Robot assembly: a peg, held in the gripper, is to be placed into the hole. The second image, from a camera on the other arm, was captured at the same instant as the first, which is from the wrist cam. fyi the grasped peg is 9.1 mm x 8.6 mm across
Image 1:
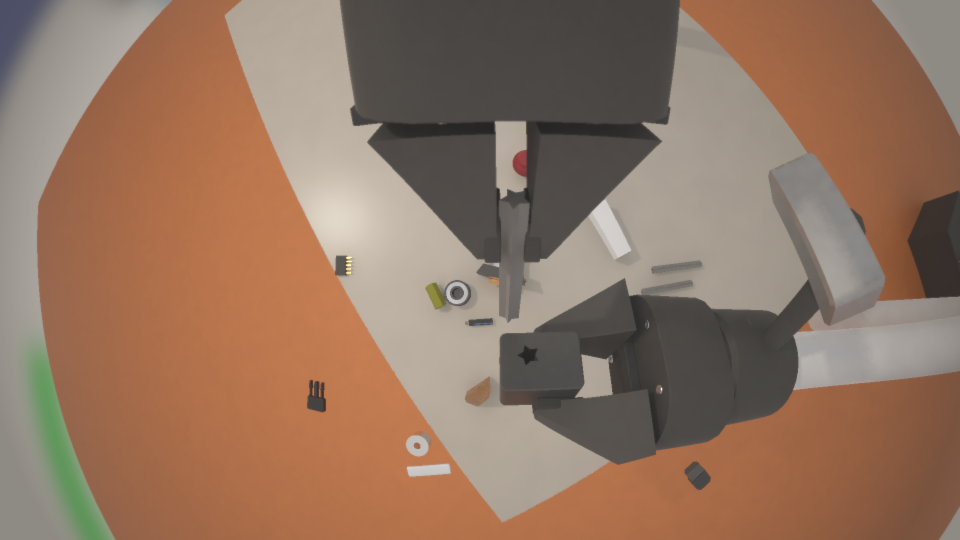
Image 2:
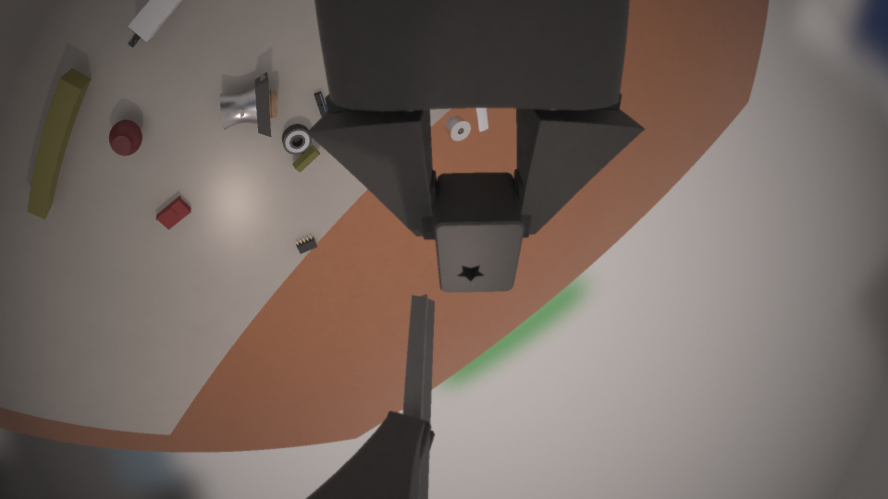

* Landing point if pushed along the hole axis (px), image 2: (422, 287)
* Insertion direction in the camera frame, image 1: [0.05, 0.57, 0.82]
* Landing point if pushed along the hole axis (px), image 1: (508, 320)
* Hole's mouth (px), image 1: (528, 355)
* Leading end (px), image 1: (509, 314)
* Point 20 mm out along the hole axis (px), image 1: (532, 336)
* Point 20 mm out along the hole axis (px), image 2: (472, 322)
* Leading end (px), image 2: (421, 300)
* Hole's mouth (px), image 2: (470, 273)
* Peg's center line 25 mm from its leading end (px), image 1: (510, 284)
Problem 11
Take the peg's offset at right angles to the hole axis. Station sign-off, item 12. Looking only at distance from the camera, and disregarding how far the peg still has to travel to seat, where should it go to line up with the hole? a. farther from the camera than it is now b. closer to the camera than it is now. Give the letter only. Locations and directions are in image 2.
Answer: b
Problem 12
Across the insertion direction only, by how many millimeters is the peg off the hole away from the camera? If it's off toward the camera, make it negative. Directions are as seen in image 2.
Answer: +9.3 mm
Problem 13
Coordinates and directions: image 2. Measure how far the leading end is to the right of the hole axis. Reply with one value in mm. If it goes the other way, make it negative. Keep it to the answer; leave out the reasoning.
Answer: -17.4
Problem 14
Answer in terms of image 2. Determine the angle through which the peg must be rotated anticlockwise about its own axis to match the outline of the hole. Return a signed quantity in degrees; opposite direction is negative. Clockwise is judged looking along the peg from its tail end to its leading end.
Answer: -8
